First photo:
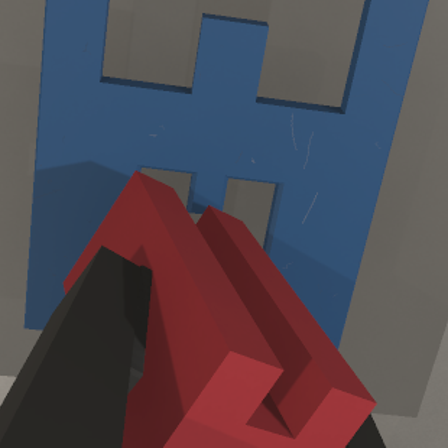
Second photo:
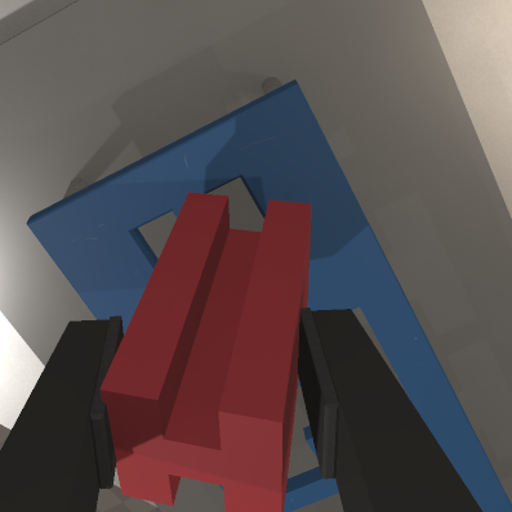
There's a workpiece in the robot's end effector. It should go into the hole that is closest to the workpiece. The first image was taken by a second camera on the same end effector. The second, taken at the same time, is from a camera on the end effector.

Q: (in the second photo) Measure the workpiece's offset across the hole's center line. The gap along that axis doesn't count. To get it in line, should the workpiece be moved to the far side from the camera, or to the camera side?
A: To the far side from the camera, 4.0 mm.

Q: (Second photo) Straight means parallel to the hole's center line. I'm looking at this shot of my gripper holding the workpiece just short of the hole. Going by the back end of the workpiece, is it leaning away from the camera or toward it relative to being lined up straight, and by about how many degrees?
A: Away from the camera, 8°

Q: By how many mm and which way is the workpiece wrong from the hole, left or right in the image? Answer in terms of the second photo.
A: 8.1 mm right

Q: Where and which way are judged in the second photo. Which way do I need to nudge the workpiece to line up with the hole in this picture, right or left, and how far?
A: Left, 8.1 mm

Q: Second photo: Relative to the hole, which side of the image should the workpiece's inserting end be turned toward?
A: Left

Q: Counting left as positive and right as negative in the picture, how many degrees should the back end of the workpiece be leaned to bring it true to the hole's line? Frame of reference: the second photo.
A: -16°

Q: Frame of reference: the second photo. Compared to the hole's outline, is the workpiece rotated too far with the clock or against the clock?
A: with

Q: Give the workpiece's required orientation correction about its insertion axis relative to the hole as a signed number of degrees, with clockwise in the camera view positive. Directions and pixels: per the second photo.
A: -26°

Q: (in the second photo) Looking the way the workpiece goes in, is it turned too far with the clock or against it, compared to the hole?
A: With it
